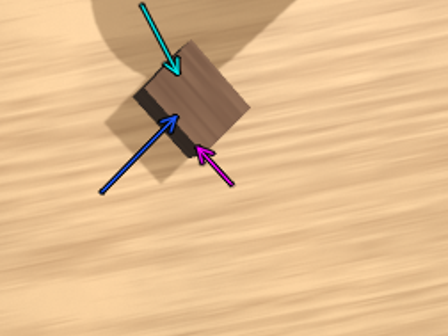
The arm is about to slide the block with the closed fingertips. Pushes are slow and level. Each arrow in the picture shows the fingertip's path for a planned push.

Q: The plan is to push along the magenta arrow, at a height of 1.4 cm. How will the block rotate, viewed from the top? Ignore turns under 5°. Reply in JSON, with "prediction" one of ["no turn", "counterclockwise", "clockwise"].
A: {"prediction": "clockwise"}
